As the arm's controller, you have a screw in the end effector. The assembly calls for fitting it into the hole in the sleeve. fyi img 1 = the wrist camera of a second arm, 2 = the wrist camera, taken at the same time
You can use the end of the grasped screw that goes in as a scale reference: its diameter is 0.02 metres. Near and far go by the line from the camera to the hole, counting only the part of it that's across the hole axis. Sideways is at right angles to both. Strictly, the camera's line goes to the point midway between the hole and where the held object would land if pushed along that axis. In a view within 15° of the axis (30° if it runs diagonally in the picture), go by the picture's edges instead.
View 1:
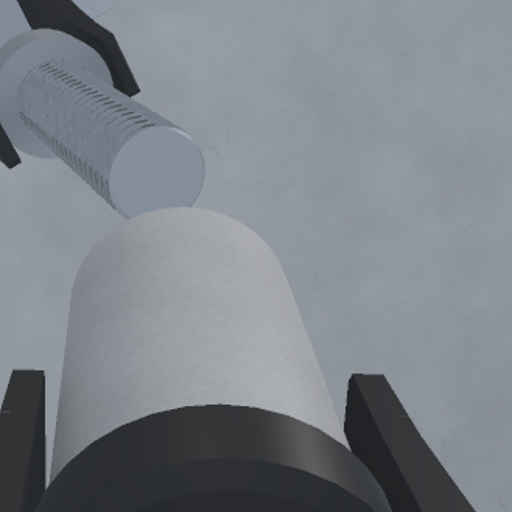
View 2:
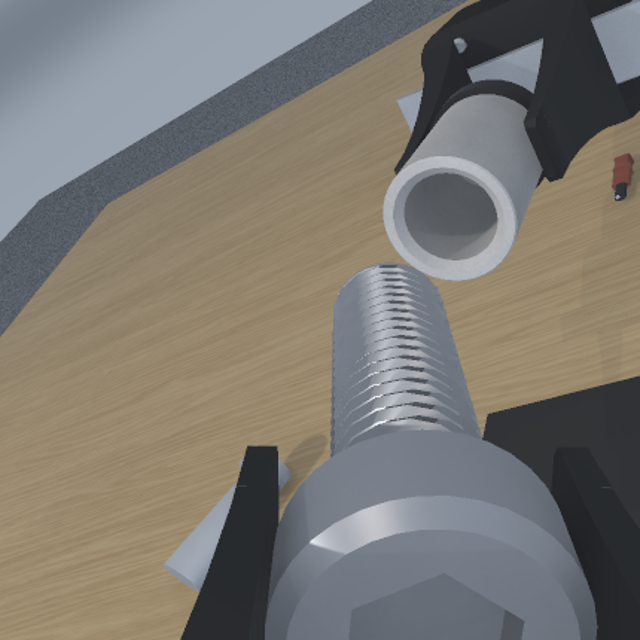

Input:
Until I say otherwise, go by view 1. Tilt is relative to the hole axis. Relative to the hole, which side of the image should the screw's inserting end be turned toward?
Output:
Left
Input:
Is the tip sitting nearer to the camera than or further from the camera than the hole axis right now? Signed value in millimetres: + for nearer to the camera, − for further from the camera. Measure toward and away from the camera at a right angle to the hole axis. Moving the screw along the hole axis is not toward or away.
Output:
3
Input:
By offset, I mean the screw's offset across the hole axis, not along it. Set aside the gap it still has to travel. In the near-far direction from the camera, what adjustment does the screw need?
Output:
Move it farther from the camera.
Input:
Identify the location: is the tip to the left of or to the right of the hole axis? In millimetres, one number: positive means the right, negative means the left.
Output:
-1
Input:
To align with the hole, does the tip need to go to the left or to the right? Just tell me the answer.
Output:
right
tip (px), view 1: (159, 177)
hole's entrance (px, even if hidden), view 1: (180, 308)
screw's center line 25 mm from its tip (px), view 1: (112, 142)
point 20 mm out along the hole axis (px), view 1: (172, 248)
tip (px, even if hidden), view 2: (388, 313)
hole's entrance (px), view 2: (448, 221)
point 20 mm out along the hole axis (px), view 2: (425, 261)
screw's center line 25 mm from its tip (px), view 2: (397, 379)
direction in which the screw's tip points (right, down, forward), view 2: [0.00, -0.29, 0.96]
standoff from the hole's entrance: 46 mm
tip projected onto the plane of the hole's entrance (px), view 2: (448, 209)
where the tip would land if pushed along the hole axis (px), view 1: (171, 291)
